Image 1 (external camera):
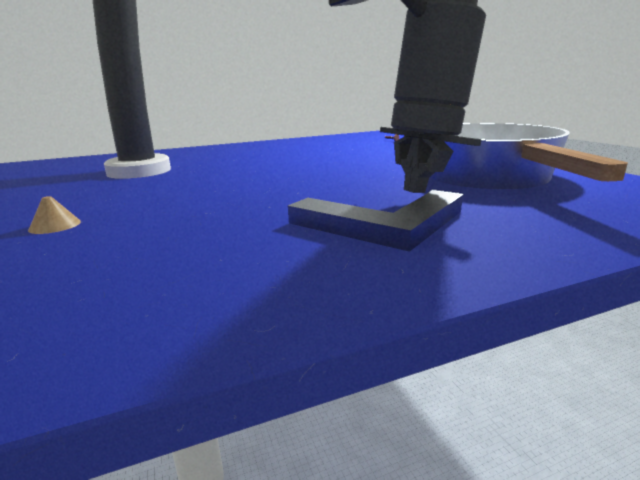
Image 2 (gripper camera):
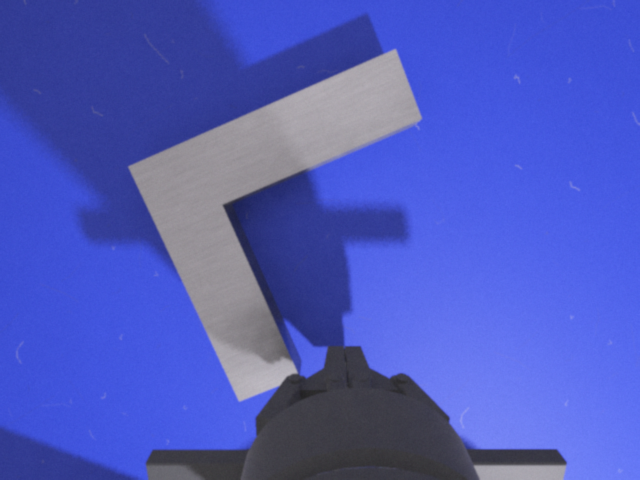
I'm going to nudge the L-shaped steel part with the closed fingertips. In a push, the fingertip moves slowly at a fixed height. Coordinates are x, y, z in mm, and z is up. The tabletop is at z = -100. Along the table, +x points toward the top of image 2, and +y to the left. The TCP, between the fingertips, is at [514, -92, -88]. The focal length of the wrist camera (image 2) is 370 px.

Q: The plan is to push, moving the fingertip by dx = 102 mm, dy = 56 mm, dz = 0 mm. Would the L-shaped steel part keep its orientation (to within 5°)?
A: Yes.

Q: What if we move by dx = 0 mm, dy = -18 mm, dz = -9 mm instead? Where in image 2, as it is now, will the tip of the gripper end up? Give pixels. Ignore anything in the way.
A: [381, 353]
